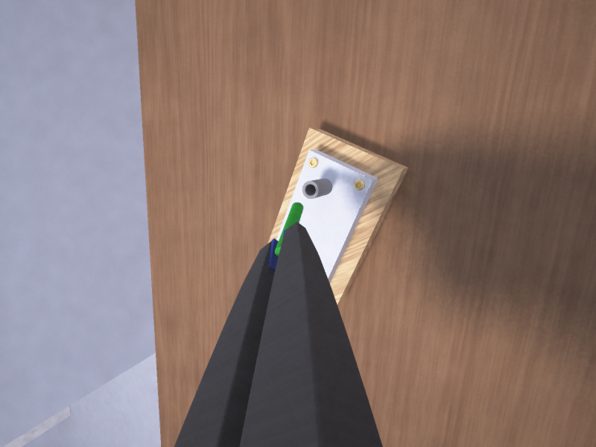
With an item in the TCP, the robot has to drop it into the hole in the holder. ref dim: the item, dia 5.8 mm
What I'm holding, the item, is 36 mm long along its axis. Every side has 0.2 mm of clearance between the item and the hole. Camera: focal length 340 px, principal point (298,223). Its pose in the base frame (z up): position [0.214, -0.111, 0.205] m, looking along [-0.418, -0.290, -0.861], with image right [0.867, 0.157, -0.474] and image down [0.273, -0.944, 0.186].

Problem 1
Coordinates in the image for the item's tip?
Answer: (297,206)
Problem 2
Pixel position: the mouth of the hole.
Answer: (310,190)
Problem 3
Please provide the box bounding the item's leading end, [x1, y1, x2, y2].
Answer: [291, 201, 303, 212]
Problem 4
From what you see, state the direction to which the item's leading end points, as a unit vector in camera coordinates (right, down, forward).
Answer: [0.18, -0.55, 0.82]
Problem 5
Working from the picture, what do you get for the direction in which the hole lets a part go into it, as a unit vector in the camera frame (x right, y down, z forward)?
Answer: [0.47, -0.19, 0.86]
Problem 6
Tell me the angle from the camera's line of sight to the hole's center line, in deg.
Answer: 27°
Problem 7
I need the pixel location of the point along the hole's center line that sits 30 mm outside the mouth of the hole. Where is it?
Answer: (280,196)
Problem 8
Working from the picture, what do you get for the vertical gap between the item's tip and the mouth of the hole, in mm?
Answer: 19.3 mm
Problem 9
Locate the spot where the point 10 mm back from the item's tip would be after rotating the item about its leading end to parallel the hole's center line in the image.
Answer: (287,210)
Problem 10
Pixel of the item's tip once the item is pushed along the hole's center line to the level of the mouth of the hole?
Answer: (315,201)
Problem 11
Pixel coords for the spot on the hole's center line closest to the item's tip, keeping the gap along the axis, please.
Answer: (292,194)
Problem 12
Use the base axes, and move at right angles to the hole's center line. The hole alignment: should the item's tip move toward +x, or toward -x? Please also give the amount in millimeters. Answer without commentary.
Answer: -x, 4.0 mm
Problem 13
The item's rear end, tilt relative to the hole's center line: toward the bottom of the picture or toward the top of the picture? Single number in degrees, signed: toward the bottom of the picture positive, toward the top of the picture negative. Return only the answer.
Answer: +25
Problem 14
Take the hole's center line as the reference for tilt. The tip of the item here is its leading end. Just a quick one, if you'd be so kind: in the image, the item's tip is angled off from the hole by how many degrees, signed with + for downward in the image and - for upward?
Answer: -25°
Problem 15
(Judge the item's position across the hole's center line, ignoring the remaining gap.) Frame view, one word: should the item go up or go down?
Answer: up
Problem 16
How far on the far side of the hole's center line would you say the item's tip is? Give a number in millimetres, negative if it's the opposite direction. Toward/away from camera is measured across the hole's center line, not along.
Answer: -1.1
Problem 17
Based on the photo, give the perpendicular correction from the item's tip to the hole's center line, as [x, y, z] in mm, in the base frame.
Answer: [-4.0, 5.4, 0.0]
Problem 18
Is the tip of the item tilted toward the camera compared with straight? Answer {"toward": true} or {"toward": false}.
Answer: {"toward": false}
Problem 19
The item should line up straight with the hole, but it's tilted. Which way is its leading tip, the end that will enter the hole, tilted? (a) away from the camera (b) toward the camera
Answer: a
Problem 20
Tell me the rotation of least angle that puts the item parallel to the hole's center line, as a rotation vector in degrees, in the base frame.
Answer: [-18, -20, 0]
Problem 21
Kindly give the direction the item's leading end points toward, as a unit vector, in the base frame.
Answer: [-0.34, 0.30, -0.89]
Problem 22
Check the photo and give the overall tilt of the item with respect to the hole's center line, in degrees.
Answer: 27°
